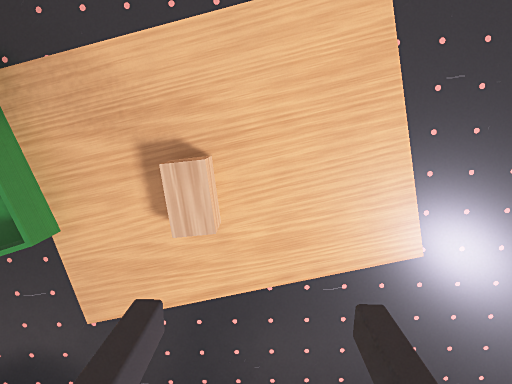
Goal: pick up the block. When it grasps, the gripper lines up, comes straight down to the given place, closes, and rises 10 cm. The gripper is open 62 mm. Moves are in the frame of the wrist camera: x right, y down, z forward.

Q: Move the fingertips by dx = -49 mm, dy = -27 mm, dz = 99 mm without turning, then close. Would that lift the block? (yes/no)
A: no

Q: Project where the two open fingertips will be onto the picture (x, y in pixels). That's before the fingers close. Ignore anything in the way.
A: (137, 213) and (229, 214)
